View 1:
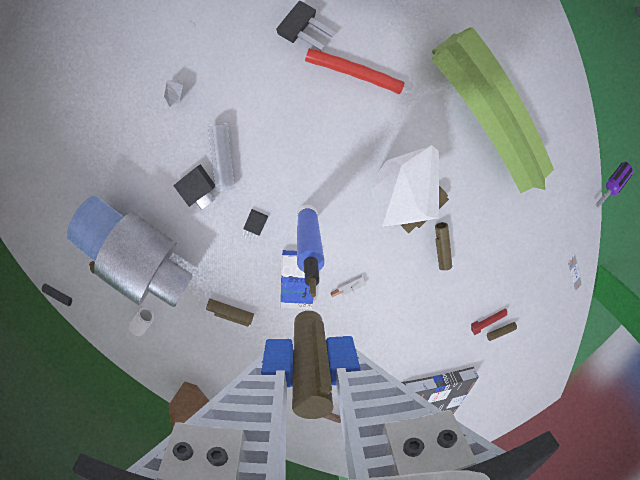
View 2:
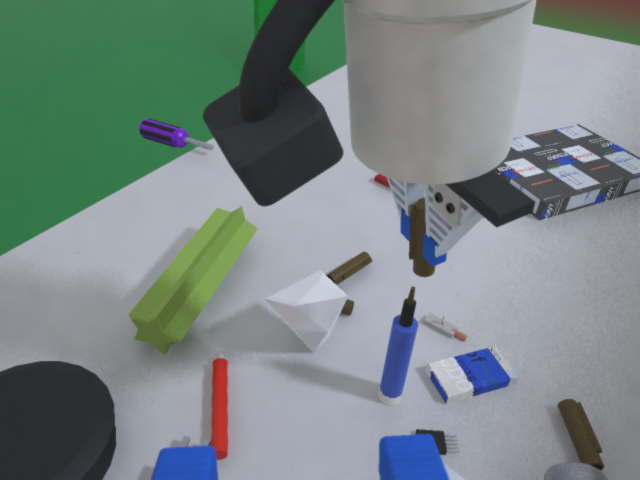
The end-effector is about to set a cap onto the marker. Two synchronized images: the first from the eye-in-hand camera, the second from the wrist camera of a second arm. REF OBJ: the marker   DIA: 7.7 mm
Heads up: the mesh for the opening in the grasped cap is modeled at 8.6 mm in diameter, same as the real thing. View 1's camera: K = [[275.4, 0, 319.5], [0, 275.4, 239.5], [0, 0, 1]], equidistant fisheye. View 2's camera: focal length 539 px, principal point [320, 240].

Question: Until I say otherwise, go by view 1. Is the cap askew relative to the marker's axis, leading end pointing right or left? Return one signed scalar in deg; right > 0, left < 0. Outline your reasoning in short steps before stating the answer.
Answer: Leading end at [308, 321]
30 mm back along its center line: [311, 375]
If it were straight, that would be at [312, 384]
The difference has a component of 0.2 px left
At about 3.14 px/mm, that's 0.2 / 3.14 = 0.1 mm
Its tail end leans asin(0.1 / 30) = 0° that way
Answer: 0

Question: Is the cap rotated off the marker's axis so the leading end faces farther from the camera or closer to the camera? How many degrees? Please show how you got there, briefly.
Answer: Leading end at [308, 321]
30 mm back along its center line: [311, 375]
If it were straight, that would be at [312, 384]
The difference has a component of 7.7 px closer to the camera
At about 1.67 px/mm, that's 7.7 / 1.67 = 4.6 mm
Its tail end leans asin(4.6 / 30) = 9° that way, so its leading end points farther from the camera
Answer: 9 degrees farther

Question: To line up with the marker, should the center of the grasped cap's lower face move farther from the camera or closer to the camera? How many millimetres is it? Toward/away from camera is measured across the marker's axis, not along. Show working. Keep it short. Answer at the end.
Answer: View 1: leading end at [308, 321], marker at [313, 295]
View 2: leading end at [423, 269], marker at [413, 287]
Let g be the gap along the axis, d the offset away from view 1's camera, and s the offset to the right in view 1
s ≈ -2.7 mm
In view 1 it looks 10.5 mm out along the axis: 0.63 g + 0.78 d + 0.01 s = 10.5
In view 2 it looks 3.4 mm across the axis (right is positive): 0.73 d - 0.68 s = 3.4
Solving: g = 14.1 mm, d = 2.1 mm
Answer: 2.1 mm closer

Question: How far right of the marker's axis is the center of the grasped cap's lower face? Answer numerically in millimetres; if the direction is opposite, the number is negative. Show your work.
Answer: Leading end at [308, 321], marker at [313, 295]
Gap along the axis ≈ 14.3 mm
Pushed straight on, it lands at [307, 299]
Its miss has a component of 6.2 px left
Scale that way ≈ 2.27 px/mm
Offset = 6.2 / 2.27 = 2.7 mm
Answer: -2.7
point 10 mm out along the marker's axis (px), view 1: [314, 310]
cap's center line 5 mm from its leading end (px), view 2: [424, 262]
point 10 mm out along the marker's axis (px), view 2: [416, 273]
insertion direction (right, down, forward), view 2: [-0.05, 0.79, 0.61]
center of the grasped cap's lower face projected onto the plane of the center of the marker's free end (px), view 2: [419, 289]

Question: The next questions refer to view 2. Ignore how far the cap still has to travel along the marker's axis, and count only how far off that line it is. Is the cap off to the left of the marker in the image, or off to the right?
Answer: It's off to the right.

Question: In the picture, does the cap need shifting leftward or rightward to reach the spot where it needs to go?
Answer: It needs shifting leftward.
